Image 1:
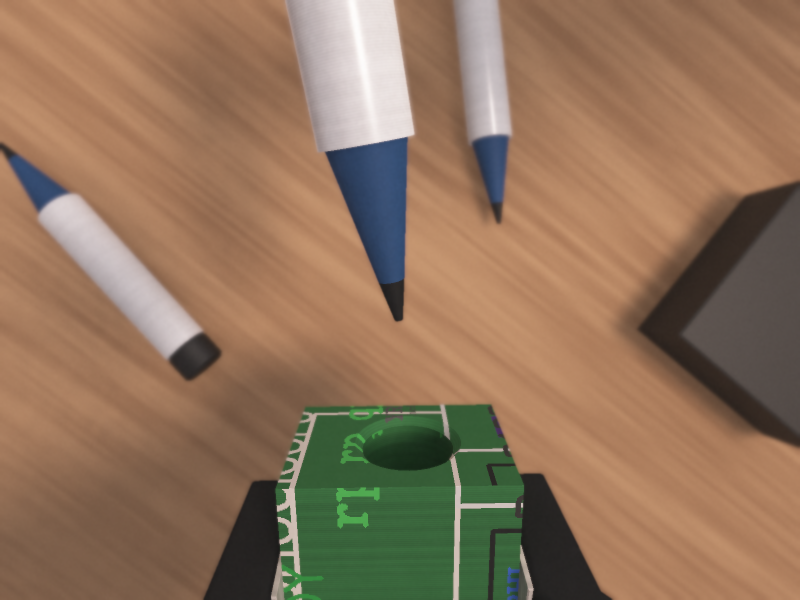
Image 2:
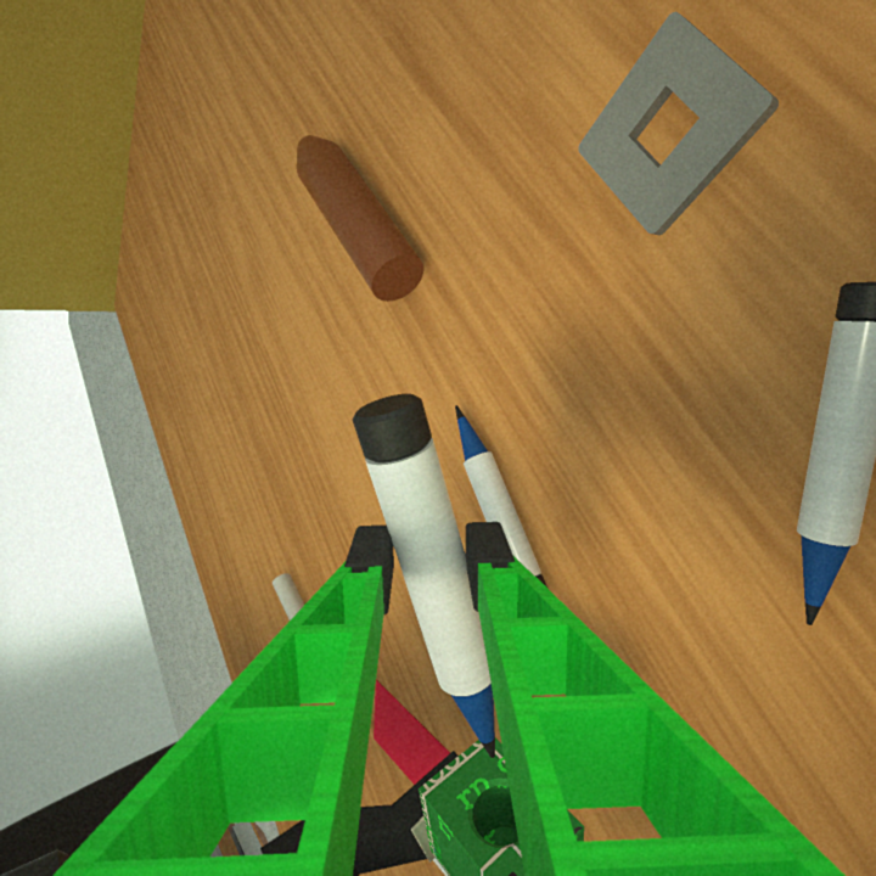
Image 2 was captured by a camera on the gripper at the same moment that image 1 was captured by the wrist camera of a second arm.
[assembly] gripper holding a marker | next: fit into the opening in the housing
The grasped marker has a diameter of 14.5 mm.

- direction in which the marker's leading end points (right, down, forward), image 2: [0.25, 0.91, 0.34]
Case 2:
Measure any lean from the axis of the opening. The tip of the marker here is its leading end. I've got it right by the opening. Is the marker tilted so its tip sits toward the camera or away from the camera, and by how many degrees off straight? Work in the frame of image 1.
Tip away from the camera, 3.6°
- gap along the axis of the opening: 21.9 mm
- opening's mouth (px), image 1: [407, 440]
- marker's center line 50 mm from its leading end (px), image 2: [444, 598]
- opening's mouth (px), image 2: [501, 811]
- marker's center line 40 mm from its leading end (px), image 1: [349, 56]
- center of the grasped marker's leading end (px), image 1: [398, 320]
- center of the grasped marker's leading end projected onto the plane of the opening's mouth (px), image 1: [400, 440]
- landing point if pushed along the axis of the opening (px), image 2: [497, 807]
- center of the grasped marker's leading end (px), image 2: [492, 755]
